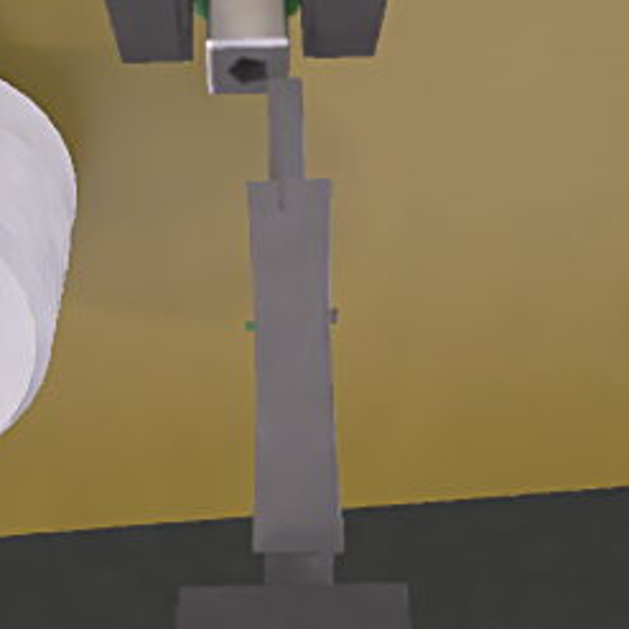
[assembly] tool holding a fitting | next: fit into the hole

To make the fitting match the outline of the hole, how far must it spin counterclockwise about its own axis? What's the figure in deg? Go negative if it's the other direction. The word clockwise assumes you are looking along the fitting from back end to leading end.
-6

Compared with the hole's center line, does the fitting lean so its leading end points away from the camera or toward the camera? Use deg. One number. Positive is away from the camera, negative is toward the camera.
-30
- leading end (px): (286, 80)
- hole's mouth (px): (248, 70)
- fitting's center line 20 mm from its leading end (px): (291, 289)
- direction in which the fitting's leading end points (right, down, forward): [-0.01, -0.97, 0.23]
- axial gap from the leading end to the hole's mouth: 1.5 mm
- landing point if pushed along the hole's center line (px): (285, 69)
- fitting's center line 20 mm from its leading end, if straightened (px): (296, 254)
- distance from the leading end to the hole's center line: 3.7 mm
